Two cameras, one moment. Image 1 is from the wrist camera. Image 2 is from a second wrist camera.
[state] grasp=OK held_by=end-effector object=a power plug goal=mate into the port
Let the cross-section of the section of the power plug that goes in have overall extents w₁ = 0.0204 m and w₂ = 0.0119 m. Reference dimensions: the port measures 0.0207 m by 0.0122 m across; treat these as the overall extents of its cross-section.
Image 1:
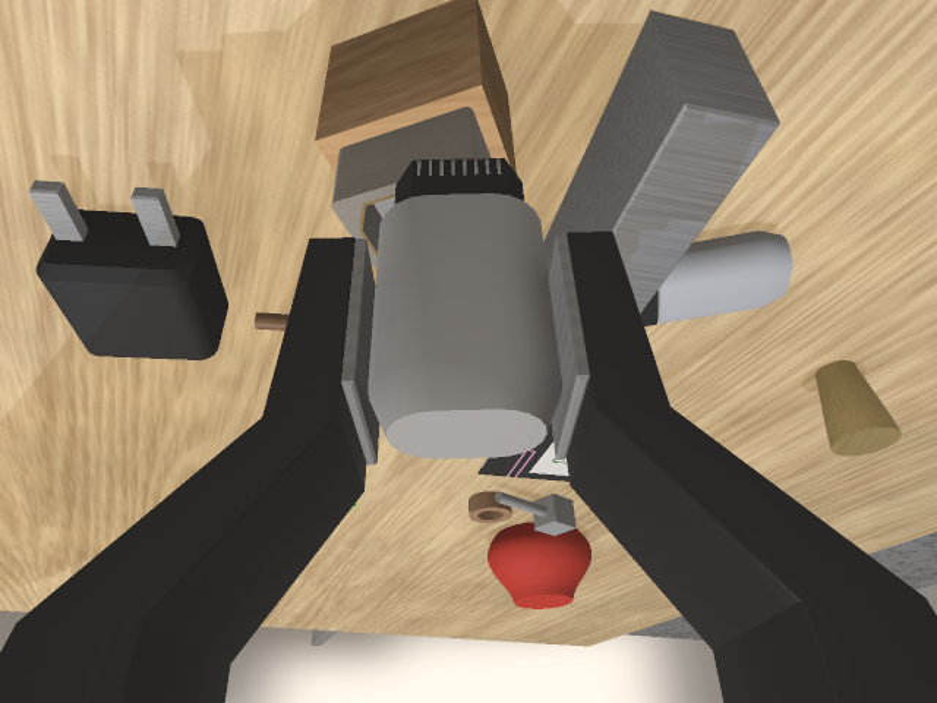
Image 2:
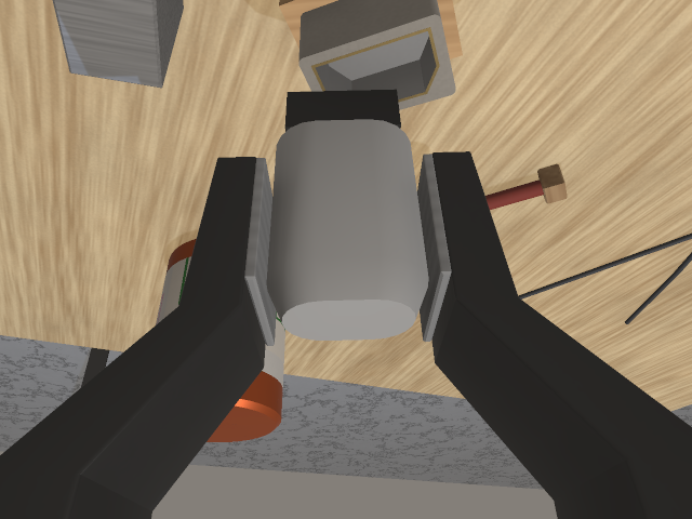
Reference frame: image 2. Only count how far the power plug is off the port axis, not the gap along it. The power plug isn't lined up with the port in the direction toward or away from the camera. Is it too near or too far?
Too far
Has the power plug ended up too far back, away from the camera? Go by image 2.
Yes
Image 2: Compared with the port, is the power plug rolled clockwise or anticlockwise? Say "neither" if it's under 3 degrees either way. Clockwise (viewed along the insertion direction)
clockwise
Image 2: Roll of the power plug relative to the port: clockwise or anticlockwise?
clockwise
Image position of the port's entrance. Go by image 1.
[419, 219]
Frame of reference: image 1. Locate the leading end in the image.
[459, 188]
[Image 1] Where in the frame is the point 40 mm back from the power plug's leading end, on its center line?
[465, 399]
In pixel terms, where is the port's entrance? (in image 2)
[379, 77]
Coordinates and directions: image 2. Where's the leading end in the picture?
[342, 115]
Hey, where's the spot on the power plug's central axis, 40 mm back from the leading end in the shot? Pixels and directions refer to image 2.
[347, 291]
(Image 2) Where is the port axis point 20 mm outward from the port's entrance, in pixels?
[387, 154]
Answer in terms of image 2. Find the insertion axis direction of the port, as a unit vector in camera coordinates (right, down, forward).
[-0.02, -0.83, 0.56]
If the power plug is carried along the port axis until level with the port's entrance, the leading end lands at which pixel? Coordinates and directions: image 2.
[342, 111]
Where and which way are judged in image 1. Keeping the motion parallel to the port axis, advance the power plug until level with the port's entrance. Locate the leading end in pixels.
[459, 183]
